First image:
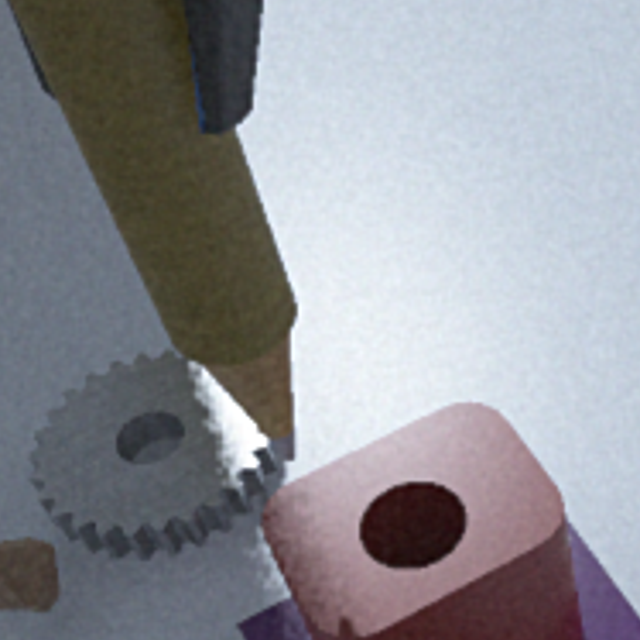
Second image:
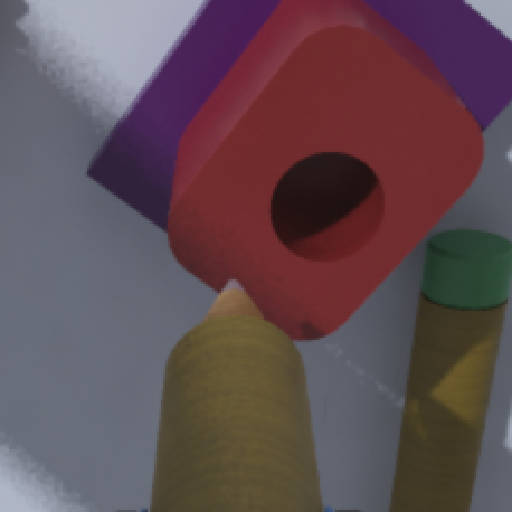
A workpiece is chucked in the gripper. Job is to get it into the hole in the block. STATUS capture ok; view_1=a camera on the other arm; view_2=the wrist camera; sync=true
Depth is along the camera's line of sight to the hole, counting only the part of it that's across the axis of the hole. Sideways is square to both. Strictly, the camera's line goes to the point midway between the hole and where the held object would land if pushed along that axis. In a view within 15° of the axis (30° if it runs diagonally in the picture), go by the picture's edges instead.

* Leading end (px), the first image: (290, 457)
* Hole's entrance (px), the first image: (413, 524)
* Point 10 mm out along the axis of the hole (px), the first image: (403, 491)
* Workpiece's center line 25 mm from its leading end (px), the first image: (249, 358)
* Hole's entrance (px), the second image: (327, 208)
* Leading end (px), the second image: (233, 285)
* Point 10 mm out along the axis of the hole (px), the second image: (331, 227)
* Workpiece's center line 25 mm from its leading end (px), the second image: (234, 351)
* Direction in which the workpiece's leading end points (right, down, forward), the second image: [0.09, -0.51, 0.85]
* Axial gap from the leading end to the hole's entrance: 21 mm
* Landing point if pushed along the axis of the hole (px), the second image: (232, 241)
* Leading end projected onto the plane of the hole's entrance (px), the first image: (318, 526)

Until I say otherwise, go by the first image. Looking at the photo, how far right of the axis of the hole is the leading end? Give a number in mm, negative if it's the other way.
-16

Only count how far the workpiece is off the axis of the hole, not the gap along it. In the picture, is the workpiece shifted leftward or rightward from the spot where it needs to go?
It's shifted leftward.
